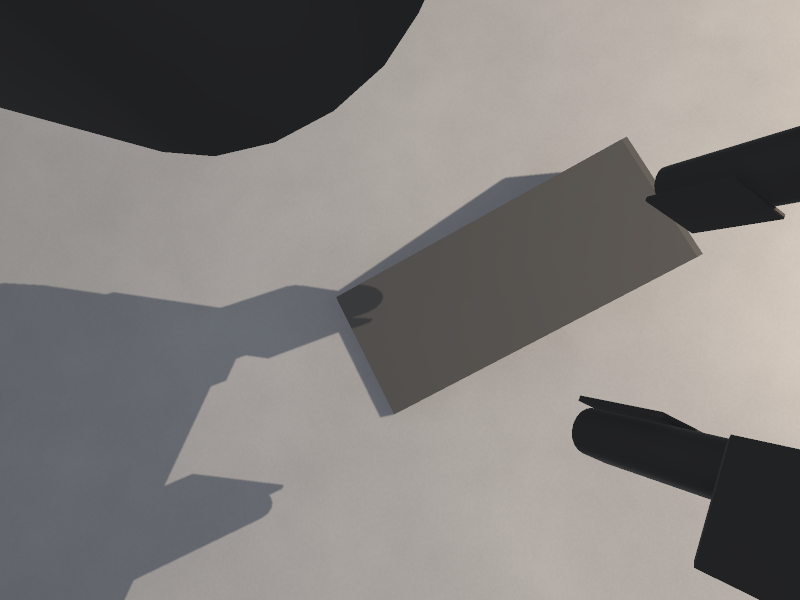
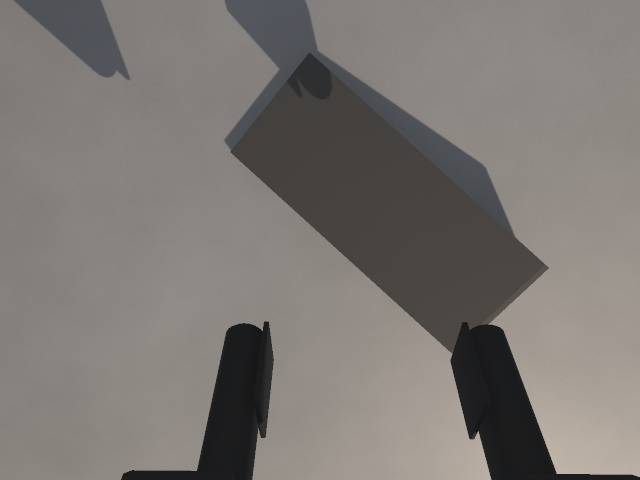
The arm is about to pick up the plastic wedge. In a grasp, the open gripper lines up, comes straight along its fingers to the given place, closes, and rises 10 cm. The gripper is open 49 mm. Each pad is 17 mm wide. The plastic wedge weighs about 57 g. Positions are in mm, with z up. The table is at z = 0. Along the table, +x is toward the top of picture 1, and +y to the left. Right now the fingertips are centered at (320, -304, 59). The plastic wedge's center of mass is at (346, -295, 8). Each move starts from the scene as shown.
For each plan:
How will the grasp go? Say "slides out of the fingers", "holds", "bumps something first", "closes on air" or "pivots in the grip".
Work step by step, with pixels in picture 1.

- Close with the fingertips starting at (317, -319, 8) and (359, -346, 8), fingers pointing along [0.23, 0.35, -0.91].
Open fingertips: (619, 345) and (688, 225)
Their height above the table: 8 mm
Way in: clear.
The fingers overlap it by 15 mm from their tips.
They meet a corner or a slope.
That's too steep for friction to hold.
Answer: slides out of the fingers

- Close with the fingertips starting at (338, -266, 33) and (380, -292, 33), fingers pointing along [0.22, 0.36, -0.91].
Open fingertips: (463, 265) and (545, 133)
Their height above the table: 33 mm
Way in: clear.
Between the pads: nothing. They close 15 mm short of it.
Answer: closes on air
